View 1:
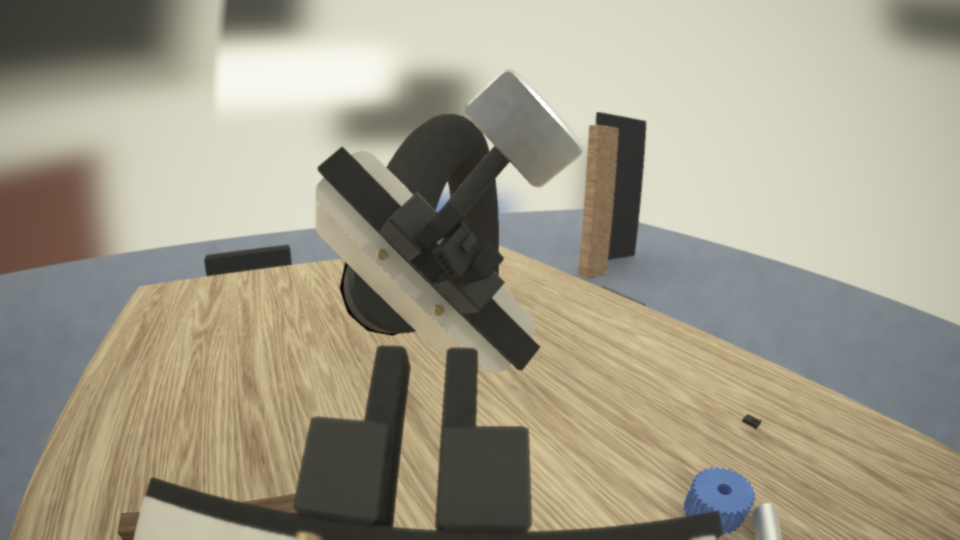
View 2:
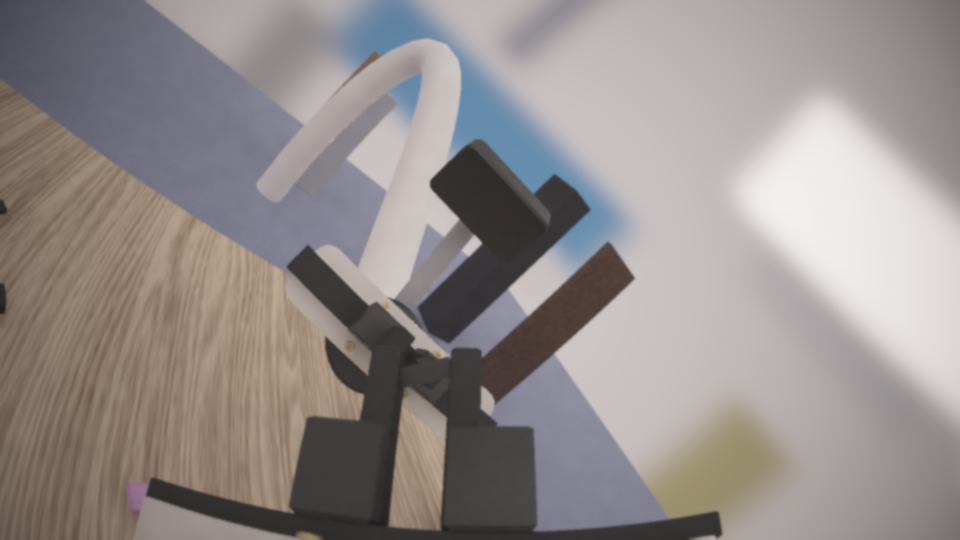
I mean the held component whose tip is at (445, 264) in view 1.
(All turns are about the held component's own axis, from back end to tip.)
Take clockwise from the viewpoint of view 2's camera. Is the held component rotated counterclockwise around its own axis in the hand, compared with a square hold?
Yes
